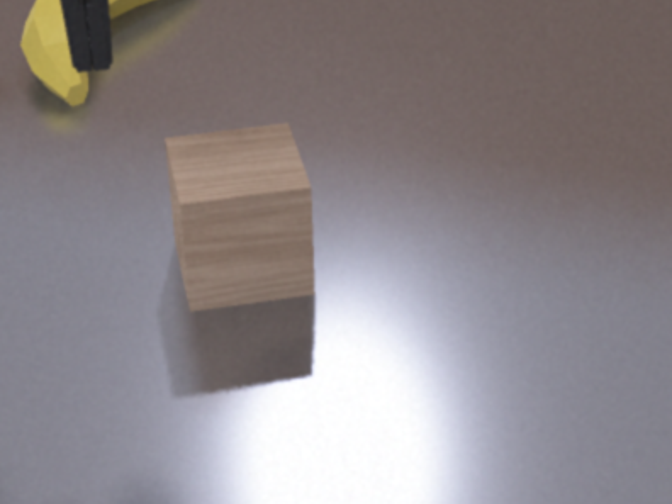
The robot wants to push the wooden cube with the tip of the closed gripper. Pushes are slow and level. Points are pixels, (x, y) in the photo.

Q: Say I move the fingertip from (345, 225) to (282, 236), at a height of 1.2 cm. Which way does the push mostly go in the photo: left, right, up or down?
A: left

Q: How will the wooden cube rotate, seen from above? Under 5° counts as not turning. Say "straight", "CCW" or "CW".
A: straight
